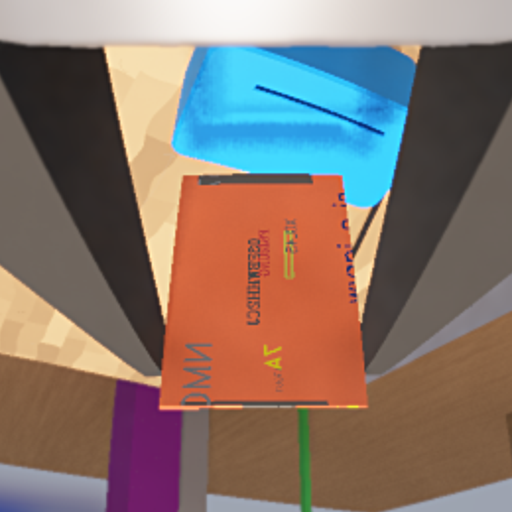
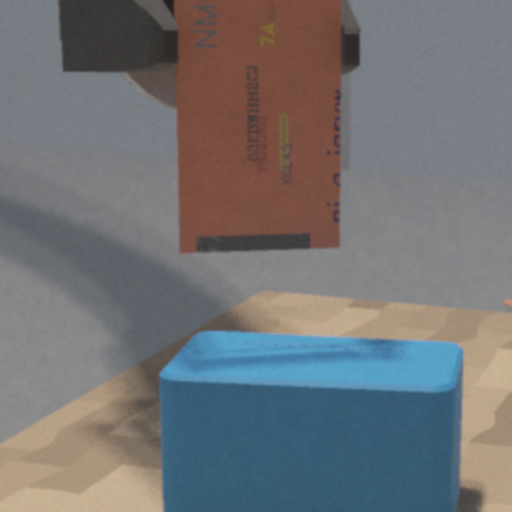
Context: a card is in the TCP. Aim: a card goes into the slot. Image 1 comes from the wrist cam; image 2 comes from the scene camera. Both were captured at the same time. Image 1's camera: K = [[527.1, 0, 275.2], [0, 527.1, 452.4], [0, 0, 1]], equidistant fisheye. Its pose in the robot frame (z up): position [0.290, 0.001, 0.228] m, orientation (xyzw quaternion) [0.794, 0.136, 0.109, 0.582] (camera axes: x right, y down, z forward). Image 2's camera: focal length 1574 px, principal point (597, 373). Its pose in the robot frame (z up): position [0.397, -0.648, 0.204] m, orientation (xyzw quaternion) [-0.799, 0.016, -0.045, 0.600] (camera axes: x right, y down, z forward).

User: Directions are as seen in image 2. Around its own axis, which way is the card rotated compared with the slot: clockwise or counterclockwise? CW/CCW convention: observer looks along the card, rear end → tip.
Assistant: Counterclockwise

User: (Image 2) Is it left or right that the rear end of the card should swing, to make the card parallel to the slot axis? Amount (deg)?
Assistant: 0°

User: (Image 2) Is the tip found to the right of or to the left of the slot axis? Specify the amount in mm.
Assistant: Left, 21.9 mm

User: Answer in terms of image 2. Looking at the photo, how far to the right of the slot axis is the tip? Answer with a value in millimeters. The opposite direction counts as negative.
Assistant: -21.9

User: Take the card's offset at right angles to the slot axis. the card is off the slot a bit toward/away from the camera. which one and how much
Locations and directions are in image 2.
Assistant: toward, 7.5 mm

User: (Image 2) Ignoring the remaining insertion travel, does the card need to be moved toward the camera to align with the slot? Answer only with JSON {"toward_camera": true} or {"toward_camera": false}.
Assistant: {"toward_camera": false}
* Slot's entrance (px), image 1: (323, 110)
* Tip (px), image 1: (262, 173)
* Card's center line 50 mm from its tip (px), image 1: (262, 291)
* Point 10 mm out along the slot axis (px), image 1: (325, 125)
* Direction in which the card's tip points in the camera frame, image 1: [-0.02, -0.95, 0.30]
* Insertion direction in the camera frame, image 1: [-0.02, -0.95, 0.30]
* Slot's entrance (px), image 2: (325, 346)
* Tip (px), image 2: (261, 250)
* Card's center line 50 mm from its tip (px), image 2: (260, 101)
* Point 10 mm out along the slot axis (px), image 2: (326, 319)
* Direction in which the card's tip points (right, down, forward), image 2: [-0.05, 0.96, 0.28]
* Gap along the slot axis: 35.8 mm
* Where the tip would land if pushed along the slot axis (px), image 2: (261, 352)
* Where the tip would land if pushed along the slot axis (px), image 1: (262, 114)
